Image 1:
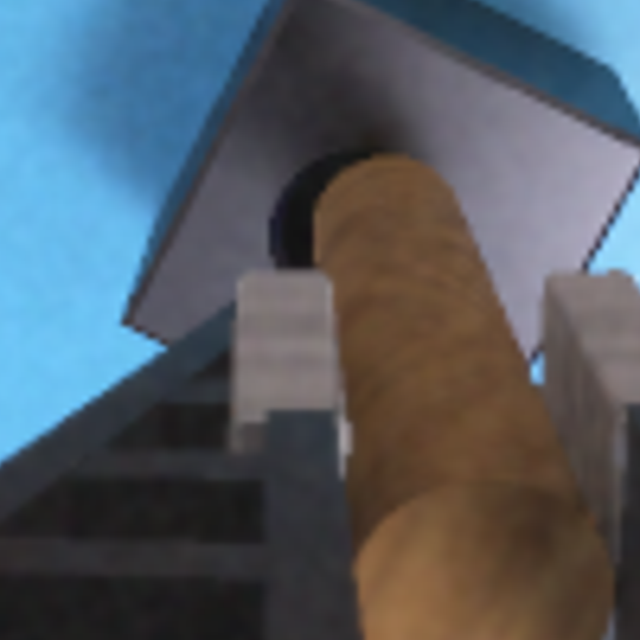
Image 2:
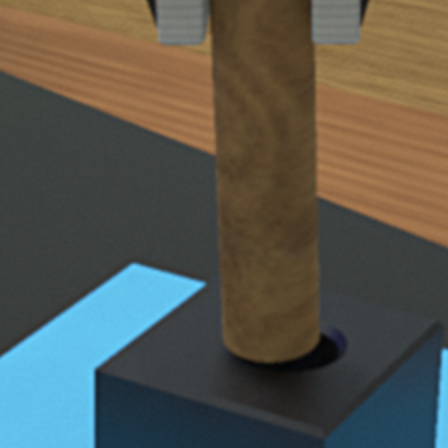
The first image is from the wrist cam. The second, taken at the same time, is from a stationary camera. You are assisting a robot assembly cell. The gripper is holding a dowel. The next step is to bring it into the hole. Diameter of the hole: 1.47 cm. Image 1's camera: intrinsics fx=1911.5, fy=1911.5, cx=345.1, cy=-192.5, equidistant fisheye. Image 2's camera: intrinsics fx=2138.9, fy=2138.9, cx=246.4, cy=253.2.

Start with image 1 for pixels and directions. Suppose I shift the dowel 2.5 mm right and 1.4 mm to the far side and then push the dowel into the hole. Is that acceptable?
Not yet. That move goes the wrong way. Tilt the dowel's rear end 3° left and 4° to the far side, pivoting on its tip. Move the dowel 2.5 mm left and 1.4 mm to the far side. Then push it straight in.
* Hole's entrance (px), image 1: (361, 238)
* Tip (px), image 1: (388, 229)
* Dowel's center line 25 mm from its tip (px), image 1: (407, 307)
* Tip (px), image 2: (271, 335)
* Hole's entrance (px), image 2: (288, 342)
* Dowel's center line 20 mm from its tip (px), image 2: (267, 211)
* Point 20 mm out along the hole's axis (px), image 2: (292, 216)
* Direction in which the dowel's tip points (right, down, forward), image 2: [0.03, 0.87, 0.50]
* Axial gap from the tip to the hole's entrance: 1.9 mm
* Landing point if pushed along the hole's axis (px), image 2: (270, 347)
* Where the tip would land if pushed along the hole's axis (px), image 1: (388, 223)
